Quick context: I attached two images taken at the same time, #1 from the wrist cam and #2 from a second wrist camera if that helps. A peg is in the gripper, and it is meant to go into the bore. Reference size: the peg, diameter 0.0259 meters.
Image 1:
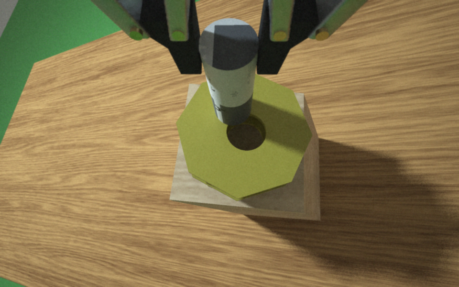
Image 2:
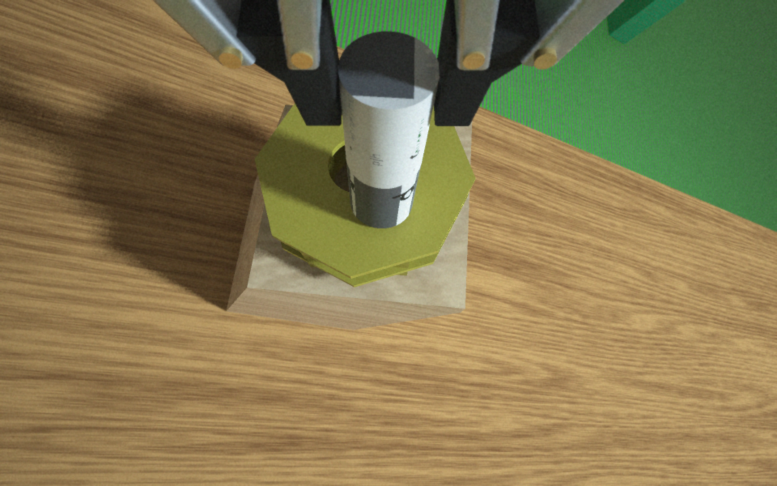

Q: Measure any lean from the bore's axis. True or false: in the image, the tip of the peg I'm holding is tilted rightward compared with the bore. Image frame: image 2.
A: False

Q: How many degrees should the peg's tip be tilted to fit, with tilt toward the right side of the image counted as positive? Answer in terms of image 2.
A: 3°

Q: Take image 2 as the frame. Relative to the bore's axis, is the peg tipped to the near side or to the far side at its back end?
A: far side

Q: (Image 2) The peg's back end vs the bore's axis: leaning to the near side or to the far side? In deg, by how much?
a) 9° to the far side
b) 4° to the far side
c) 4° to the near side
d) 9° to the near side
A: b

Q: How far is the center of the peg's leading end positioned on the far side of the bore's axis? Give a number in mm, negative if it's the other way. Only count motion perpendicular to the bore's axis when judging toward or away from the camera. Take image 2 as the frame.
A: -18

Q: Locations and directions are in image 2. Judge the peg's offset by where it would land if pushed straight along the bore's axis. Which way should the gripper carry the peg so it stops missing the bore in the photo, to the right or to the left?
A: It should carry it to the left.

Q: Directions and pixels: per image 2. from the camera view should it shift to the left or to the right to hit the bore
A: to the left
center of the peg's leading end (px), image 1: [232, 108]
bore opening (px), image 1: [246, 131]
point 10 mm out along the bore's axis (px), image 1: [247, 125]
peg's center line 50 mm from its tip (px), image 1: [230, 69]
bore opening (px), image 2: [360, 164]
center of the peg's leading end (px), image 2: [381, 200]
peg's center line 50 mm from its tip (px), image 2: [386, 120]
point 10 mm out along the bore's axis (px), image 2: [358, 152]
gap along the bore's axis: 1 mm
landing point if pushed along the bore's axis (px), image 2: [381, 201]
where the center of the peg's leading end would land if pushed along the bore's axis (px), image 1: [232, 108]

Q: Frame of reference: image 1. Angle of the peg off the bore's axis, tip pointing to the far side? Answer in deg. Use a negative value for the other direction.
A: 4

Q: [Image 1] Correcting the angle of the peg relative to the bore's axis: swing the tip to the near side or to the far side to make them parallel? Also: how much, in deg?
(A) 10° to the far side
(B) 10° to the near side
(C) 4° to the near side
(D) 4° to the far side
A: C
